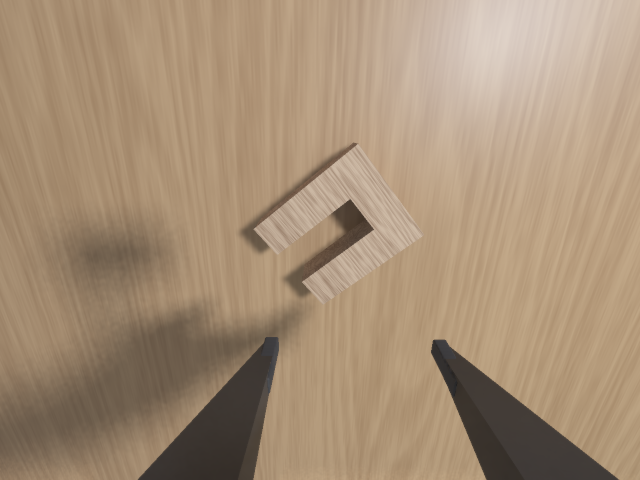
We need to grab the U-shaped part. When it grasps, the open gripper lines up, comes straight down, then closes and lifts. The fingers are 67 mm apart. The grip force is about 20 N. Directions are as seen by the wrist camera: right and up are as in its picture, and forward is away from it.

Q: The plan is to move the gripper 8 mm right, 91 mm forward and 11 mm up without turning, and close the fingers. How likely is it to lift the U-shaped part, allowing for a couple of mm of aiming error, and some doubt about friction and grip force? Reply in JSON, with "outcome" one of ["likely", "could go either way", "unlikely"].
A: {"outcome": "unlikely"}

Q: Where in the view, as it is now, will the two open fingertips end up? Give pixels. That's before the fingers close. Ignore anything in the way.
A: (306, 286) and (395, 287)

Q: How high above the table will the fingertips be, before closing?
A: 19 mm

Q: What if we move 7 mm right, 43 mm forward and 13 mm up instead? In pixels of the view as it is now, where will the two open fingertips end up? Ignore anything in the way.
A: (301, 295) and (415, 297)

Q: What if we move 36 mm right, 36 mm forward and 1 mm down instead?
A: (351, 323) and (471, 325)
